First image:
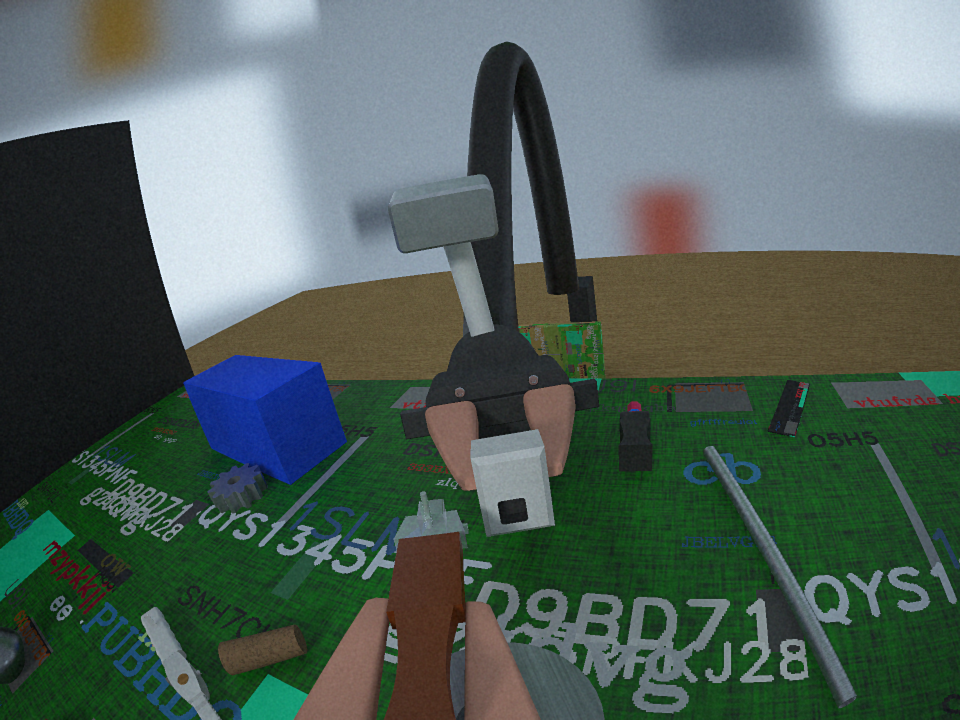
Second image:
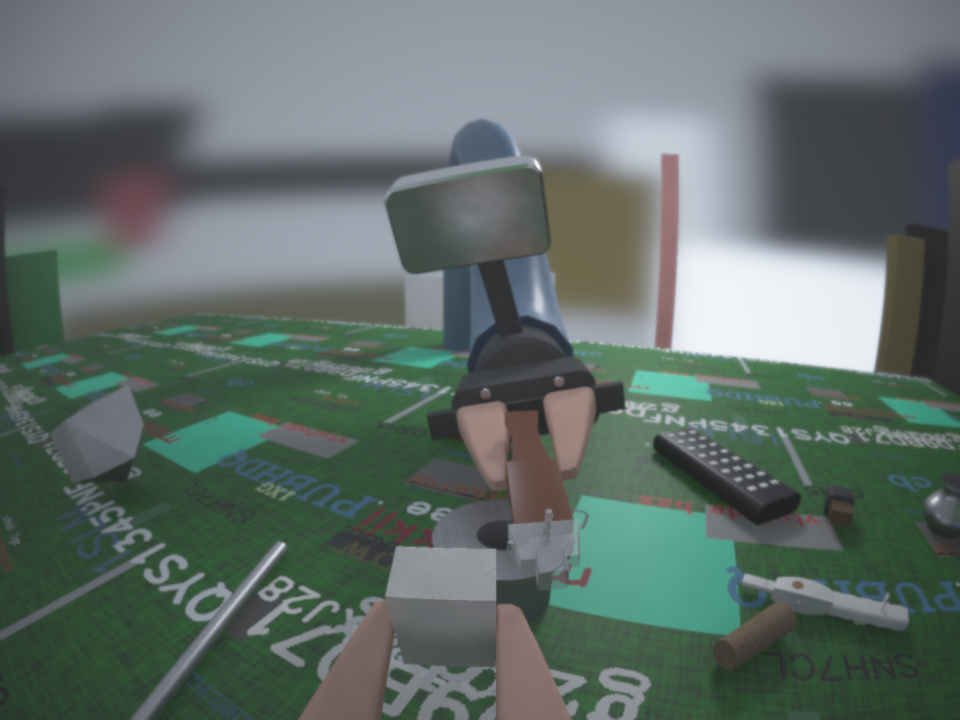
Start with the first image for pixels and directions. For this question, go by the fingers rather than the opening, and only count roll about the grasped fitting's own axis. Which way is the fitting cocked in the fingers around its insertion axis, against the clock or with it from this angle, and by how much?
Against the clock, 9°
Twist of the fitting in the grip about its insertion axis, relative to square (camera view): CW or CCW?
CCW
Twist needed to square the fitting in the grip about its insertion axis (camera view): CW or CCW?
CW
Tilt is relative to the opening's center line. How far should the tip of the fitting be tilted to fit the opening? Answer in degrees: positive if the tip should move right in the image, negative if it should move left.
+3°
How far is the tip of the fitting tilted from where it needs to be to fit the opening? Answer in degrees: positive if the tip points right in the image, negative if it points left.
-3°
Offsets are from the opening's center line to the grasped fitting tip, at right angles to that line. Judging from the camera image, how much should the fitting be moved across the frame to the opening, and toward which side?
24 mm toward the right
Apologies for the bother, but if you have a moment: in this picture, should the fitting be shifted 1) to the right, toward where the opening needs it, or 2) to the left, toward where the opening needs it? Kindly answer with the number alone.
1
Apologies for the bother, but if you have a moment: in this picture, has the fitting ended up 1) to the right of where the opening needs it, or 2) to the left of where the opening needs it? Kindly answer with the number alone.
2
